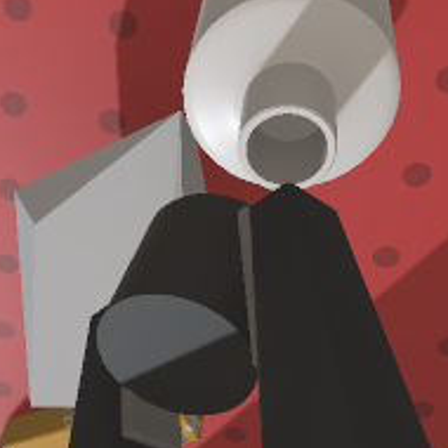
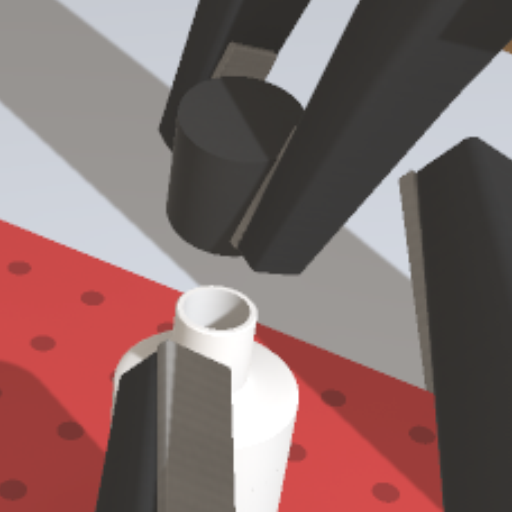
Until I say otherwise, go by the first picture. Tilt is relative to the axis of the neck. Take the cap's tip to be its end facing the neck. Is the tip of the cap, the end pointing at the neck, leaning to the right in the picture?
Yes
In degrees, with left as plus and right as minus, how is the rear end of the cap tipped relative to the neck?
+10°
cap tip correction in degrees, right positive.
-10
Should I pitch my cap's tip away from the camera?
Yes.
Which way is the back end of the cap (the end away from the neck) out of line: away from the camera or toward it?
Away from the camera
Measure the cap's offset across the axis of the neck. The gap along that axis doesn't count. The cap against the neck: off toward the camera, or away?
away
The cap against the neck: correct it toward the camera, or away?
toward the camera
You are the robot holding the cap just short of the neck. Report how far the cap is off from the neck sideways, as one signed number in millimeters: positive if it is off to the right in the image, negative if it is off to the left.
-7 mm
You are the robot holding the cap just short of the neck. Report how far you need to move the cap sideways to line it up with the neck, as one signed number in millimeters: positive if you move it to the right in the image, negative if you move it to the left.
+7 mm
